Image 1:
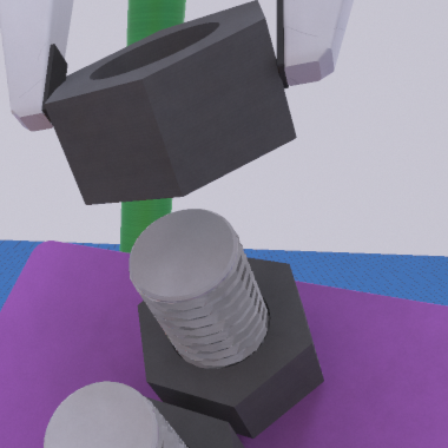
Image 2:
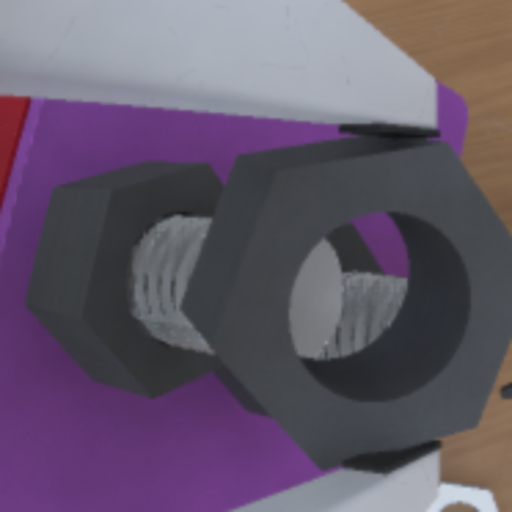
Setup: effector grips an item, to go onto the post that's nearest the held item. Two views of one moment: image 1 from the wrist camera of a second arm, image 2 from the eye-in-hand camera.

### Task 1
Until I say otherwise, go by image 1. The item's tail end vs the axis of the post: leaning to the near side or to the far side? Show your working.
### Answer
If it were straight, the item would be seen about 46° from end-on
It's seen about 73° from end-on
Its tail end leans 73 - 46 = 27° to the far side, so its leading end points to the near side
Answer: Far side
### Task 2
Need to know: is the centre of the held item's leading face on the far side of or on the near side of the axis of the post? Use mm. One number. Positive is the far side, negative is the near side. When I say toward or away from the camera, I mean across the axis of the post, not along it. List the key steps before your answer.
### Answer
Image 1: leading end at [187, 154], post at [180, 251]
Image 2: leading end at [330, 276], post at [297, 296]
Let g be the gap along the axis, d the offset away from image 1's camera, and s the offset to the right in image 1
s ≈ 9.2 mm
In image 1 it looks 16.0 mm out along the axis: 0.63 g + 0.78 d - 0.04 s = 16.0
In image 2 it looks 4.2 mm out along the axis: 0.71 g - 0.58 d - 0.4 s = 4.2
Solving: g = 17.0 mm, d = 7.2 mm
Answer: 7.2
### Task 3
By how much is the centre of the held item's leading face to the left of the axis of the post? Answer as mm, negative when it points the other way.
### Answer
-9.2
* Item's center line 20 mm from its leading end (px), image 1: [153, 53]
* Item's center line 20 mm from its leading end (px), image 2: [382, 308]
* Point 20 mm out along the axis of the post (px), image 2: [392, 309]
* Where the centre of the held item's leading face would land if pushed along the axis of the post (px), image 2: [249, 266]
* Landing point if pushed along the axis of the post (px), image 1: [210, 207]
